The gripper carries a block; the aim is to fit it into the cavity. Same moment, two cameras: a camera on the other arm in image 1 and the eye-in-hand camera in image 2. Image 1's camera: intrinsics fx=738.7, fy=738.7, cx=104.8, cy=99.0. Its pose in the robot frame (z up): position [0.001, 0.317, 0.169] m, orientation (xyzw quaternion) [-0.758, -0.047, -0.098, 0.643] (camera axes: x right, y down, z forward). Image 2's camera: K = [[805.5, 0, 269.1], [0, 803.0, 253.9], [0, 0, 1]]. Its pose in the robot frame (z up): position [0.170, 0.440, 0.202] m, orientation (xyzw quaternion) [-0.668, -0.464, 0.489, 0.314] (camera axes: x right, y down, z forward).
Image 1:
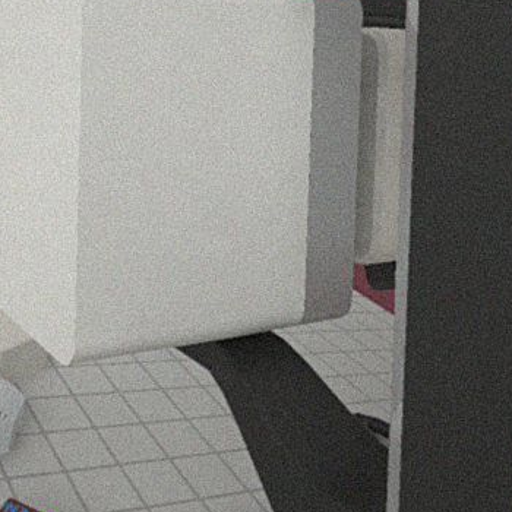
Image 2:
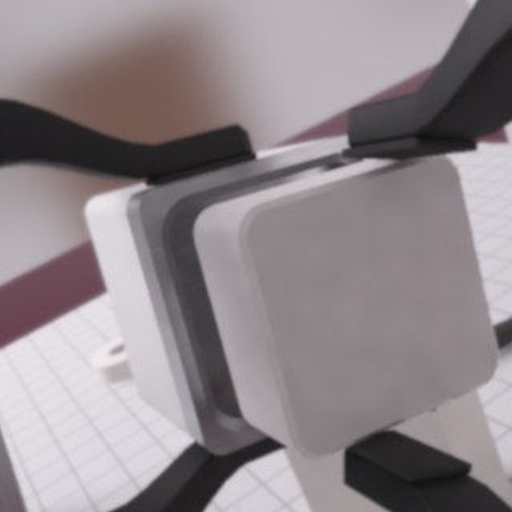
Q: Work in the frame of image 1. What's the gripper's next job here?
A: It's lined up and straight, so slide it straight in.
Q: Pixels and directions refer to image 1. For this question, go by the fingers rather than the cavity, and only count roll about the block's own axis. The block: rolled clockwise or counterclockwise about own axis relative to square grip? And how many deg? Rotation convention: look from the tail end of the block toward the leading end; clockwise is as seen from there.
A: counterclockwise, 16°
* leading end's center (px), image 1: (296, 138)
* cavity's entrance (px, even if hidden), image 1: (251, 142)
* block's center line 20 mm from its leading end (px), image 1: (380, 136)
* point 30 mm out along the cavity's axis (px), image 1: (379, 139)
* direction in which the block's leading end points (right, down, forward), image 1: [-0.89, 0.00, -0.45]
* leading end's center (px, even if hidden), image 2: (317, 290)
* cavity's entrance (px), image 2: (295, 288)
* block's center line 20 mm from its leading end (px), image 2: (381, 301)
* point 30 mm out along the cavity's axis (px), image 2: (387, 305)
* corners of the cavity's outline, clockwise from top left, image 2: (164, 212), (361, 155), (408, 354), (225, 430)
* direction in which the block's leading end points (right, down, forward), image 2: [-0.41, -0.04, 0.91]
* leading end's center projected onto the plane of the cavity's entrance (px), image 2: (292, 286)
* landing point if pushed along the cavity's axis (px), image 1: (253, 139)
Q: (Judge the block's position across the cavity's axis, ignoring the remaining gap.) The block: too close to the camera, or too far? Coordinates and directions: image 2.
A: Too close
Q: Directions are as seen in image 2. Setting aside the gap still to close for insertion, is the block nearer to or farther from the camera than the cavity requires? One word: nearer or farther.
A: nearer
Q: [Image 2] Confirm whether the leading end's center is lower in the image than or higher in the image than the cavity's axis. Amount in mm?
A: 0 mm
